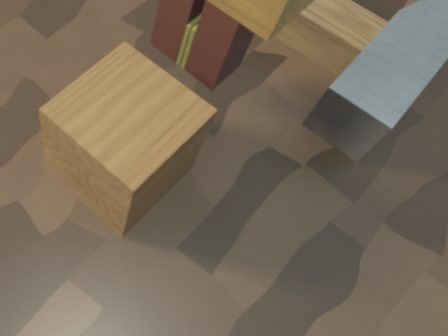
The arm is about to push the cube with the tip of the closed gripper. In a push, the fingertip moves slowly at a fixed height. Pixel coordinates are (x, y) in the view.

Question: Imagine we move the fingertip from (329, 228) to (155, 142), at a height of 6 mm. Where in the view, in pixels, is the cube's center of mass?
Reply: (123, 141)

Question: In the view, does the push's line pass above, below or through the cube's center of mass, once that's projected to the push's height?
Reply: Above it

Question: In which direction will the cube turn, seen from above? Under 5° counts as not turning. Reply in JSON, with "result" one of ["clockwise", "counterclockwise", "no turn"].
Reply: {"result": "counterclockwise"}
